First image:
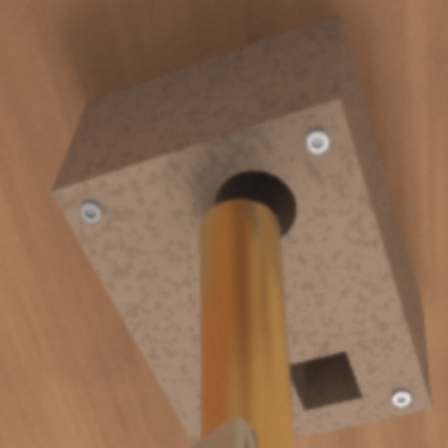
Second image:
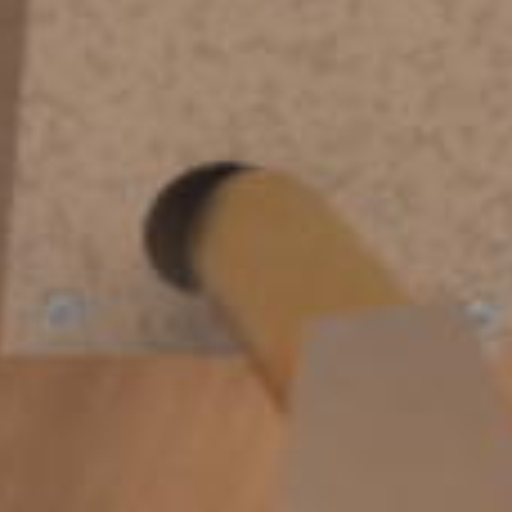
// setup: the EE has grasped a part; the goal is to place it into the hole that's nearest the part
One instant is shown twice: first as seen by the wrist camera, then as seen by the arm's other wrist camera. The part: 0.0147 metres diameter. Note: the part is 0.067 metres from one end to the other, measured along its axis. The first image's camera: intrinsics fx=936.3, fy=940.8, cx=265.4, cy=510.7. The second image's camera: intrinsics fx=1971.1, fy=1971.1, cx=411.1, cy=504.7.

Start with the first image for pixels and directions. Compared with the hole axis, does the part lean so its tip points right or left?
Left

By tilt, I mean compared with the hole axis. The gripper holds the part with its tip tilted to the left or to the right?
The tip is tilted to the left.

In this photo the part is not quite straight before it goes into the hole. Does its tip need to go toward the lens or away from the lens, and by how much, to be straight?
Away from the lens, 11°

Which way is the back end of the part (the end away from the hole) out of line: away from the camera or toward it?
Away from the camera

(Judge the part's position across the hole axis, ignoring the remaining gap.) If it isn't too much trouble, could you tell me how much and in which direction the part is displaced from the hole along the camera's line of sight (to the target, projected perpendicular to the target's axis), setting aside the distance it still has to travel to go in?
2 mm away from the camera

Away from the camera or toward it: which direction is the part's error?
Away from the camera.

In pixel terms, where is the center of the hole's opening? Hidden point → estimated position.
(255, 209)

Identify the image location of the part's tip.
(239, 231)

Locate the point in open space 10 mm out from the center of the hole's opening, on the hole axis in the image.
(251, 239)

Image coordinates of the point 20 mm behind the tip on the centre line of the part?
(243, 317)

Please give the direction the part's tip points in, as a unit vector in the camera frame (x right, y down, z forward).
[-0.04, -0.87, 0.49]

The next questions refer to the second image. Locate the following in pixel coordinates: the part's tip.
(262, 243)

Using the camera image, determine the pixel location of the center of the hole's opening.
(219, 230)

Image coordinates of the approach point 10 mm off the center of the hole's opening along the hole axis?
(241, 284)

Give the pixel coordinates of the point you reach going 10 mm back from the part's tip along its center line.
(286, 276)

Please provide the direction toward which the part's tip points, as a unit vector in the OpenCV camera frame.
[-0.29, -0.41, 0.86]

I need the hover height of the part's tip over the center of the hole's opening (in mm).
4

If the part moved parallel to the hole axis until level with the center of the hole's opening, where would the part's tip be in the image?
(252, 222)

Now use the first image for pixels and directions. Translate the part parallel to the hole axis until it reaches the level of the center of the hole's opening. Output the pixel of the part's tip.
(241, 219)
